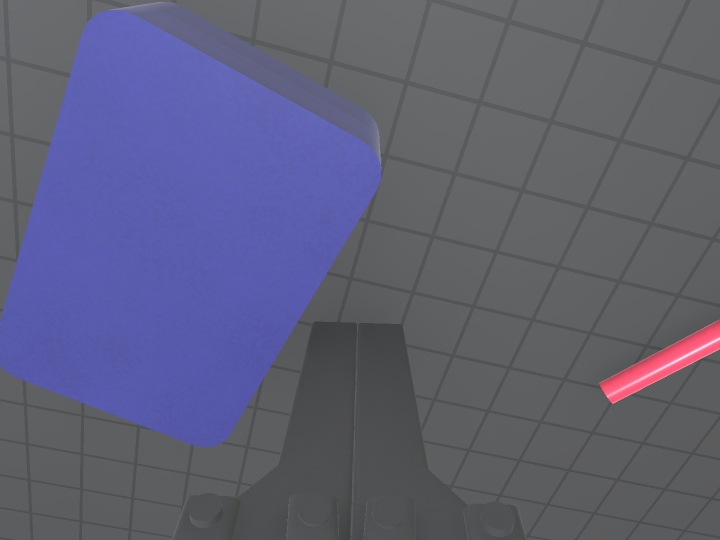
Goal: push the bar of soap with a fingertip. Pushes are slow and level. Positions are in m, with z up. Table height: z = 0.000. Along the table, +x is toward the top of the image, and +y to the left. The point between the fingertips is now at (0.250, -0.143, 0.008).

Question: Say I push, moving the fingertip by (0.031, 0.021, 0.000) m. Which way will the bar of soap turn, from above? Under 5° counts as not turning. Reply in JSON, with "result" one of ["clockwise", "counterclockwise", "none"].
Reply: {"result": "counterclockwise"}

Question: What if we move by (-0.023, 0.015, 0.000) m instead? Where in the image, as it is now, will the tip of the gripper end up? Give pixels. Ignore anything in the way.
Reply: (299, 434)

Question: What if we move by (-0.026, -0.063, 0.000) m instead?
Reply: (604, 450)

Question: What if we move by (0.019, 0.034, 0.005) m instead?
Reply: (191, 304)

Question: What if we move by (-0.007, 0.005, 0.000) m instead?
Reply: (334, 387)

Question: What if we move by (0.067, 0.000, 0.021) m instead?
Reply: (352, 77)
